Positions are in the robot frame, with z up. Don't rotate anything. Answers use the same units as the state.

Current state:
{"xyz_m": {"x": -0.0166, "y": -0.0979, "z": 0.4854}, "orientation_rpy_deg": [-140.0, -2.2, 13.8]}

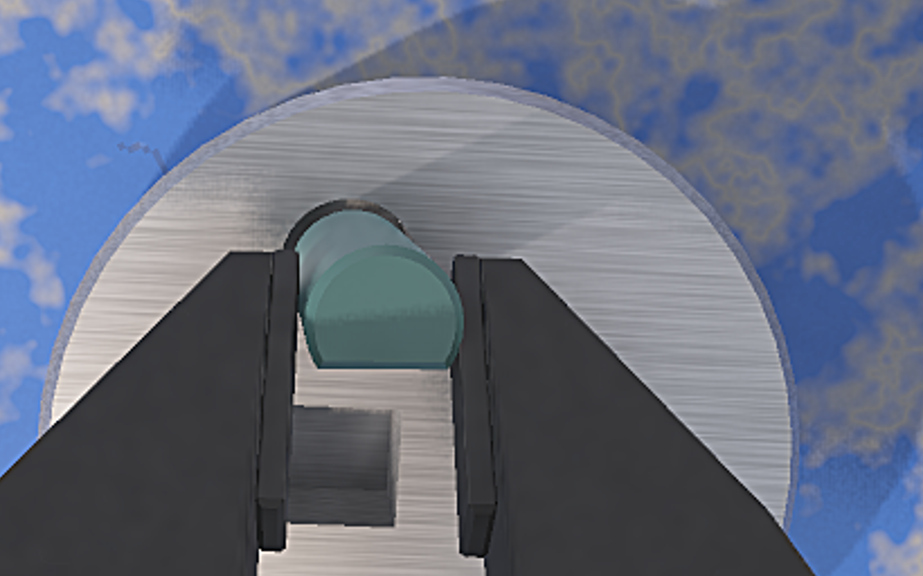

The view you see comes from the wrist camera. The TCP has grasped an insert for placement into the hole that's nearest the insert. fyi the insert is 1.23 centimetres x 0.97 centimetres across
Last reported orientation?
[-140.0, -2.2, 13.8]
